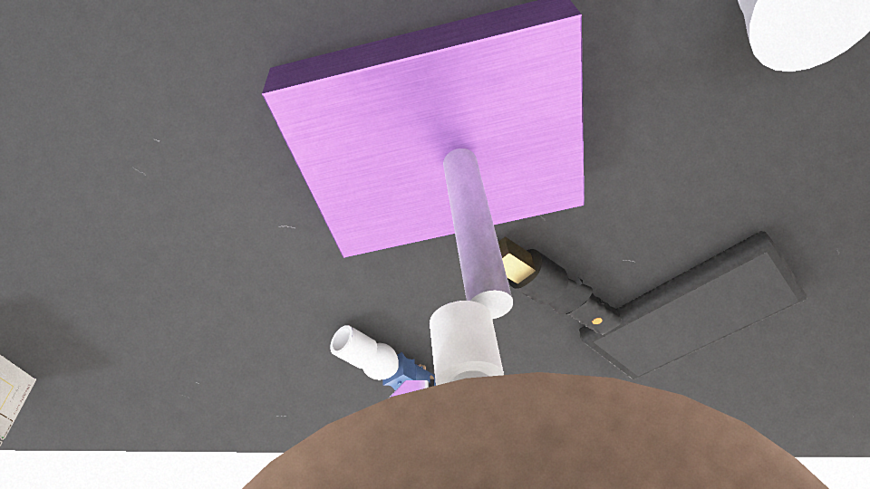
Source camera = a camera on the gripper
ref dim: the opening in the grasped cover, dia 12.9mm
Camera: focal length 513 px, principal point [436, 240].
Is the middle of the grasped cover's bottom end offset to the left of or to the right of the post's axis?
left
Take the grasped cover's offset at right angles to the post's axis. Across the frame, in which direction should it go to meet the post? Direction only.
right
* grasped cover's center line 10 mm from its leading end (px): [465, 350]
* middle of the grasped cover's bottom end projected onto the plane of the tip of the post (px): [459, 312]
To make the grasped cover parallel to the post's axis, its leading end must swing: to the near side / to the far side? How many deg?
0°
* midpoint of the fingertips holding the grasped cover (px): [474, 398]
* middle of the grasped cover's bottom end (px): [460, 319]
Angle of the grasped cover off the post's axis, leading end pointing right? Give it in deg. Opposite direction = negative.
0
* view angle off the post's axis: 52°
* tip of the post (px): [490, 305]
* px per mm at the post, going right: 3.6
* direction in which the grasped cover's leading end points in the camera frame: [-0.09, -0.69, 0.72]
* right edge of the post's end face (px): [513, 301]
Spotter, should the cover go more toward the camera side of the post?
Yes
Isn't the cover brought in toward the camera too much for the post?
No
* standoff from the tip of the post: 2 mm
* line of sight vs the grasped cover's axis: 53°
